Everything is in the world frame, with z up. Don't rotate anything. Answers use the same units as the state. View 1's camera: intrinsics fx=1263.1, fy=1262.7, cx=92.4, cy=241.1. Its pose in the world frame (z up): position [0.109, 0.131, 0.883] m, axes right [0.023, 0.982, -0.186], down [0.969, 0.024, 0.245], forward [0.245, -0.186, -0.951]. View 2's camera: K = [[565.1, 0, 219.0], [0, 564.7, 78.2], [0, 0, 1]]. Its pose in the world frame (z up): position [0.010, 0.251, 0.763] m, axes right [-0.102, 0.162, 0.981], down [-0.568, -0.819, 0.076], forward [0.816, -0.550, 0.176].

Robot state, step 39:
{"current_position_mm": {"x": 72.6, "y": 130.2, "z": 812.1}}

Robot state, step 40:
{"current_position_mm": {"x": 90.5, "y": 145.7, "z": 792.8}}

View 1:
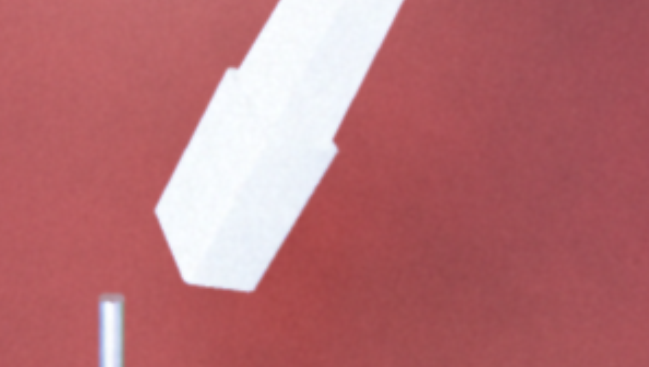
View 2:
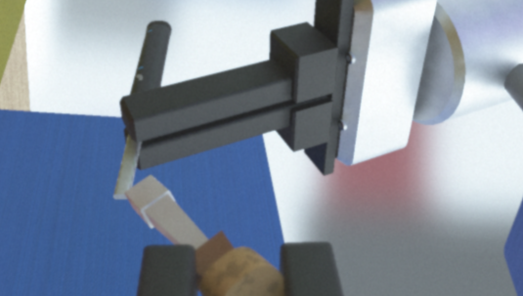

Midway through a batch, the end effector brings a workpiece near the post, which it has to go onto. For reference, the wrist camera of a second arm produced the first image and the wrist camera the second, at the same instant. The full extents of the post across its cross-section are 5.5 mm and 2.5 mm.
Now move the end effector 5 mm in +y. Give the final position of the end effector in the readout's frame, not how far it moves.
{"x": 90.5, "y": 150.7, "z": 792.8}
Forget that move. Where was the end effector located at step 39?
{"x": 72.6, "y": 130.2, "z": 812.1}
